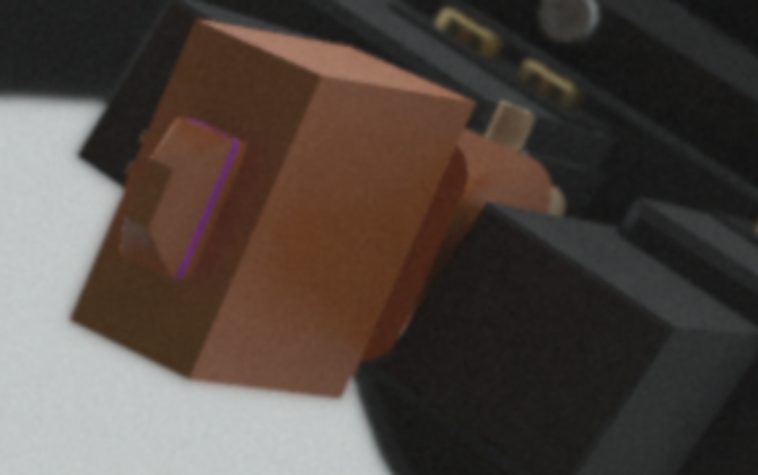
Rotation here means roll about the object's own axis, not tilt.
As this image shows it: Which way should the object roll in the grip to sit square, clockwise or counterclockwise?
Clockwise

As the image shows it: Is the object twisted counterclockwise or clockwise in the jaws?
Counterclockwise

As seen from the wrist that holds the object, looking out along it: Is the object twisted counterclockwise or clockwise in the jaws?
Clockwise
